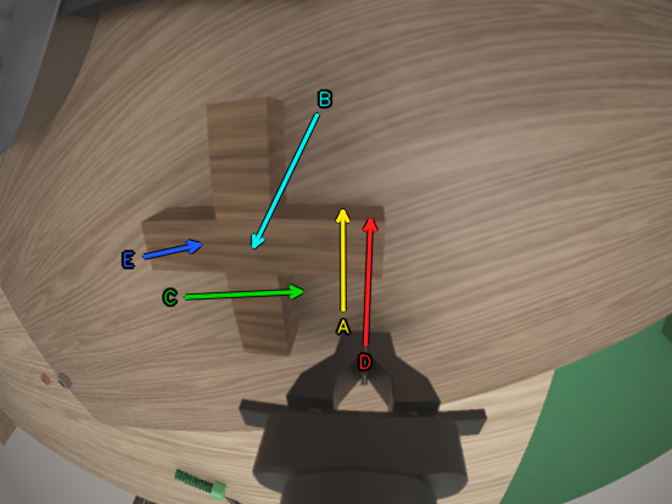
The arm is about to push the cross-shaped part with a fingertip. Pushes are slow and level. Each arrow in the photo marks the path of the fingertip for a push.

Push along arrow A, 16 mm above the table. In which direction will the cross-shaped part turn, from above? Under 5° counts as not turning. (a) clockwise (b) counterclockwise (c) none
b
